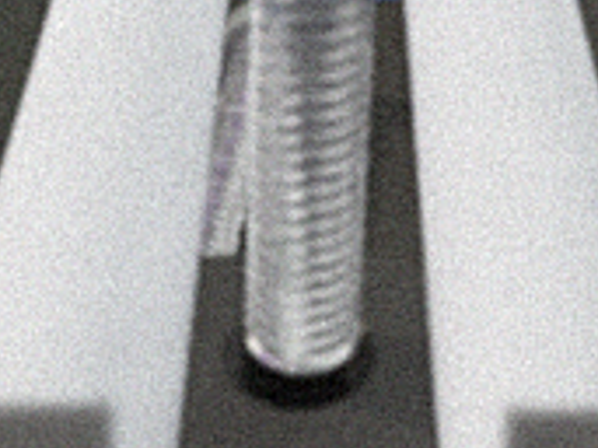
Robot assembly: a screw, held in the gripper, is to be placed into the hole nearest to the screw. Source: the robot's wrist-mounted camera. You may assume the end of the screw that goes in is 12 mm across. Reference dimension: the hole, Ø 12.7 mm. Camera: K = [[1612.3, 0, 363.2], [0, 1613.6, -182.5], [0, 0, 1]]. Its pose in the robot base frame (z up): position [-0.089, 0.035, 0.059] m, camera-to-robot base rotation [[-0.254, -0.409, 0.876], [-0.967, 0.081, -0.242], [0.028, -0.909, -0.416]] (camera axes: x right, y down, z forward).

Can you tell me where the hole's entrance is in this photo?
(299, 353)
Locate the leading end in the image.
(301, 334)
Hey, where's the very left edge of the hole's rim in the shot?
(240, 352)
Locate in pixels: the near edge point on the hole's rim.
(298, 397)
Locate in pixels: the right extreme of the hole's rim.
(358, 353)
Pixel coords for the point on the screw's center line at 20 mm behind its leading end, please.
(307, 188)
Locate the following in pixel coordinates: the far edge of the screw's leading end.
(302, 296)
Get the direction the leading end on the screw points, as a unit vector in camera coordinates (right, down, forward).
[-0.04, 0.89, 0.46]
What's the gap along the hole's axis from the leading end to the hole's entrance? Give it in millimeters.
2.3 mm
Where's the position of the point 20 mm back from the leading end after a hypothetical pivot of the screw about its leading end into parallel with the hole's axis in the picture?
(304, 182)
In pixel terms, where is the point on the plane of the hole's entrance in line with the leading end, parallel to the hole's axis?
(301, 351)
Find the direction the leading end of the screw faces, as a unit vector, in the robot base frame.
[0.05, 0.00, -1.00]
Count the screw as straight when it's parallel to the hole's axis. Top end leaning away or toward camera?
toward
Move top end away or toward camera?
away
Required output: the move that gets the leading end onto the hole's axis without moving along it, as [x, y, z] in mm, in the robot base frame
[-0.1, 0.3, 0.0]
